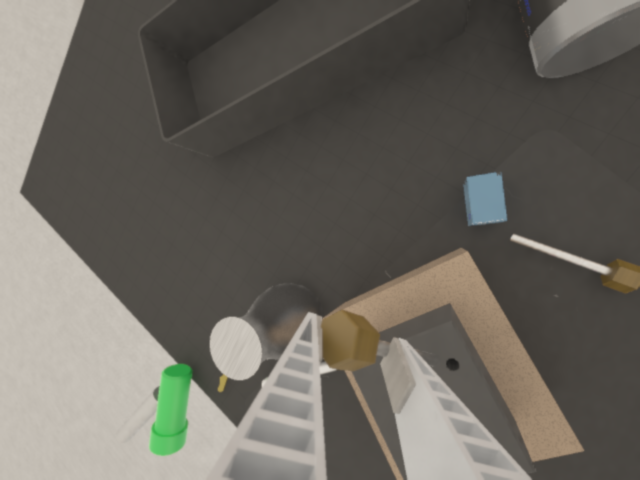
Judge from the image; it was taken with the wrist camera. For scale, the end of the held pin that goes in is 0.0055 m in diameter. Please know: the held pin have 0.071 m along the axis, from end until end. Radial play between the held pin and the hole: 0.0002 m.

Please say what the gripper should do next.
Tilt the held pin's back end 23.4 degrees to the right and 24.5 degrees away from the viewer, pivoting on its leading end. Shift the held pin 7.5 mm to the right and 3.1 mm away from the viewer. Then guide it straight in.
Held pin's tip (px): (435, 360)
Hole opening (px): (452, 364)
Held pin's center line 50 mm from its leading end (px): (373, 346)
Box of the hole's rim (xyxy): [446, 358, 459, 371]
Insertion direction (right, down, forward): [0.37, -0.02, 0.93]
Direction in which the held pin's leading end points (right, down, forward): [0.69, 0.35, 0.63]
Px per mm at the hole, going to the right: 2.3
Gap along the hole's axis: 4.9 mm
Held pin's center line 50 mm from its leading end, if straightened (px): (433, 422)
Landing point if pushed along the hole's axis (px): (435, 356)
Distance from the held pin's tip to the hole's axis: 8.1 mm
